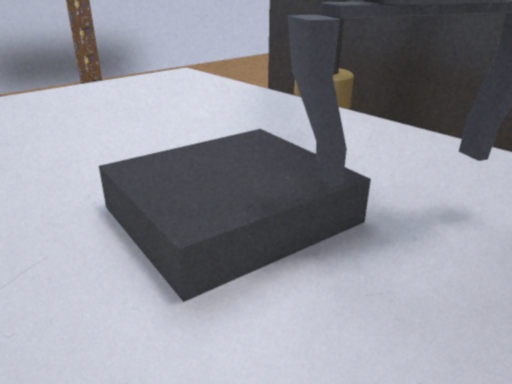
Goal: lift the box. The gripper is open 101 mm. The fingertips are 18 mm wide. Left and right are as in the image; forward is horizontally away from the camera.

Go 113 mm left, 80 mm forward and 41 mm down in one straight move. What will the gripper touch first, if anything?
The box
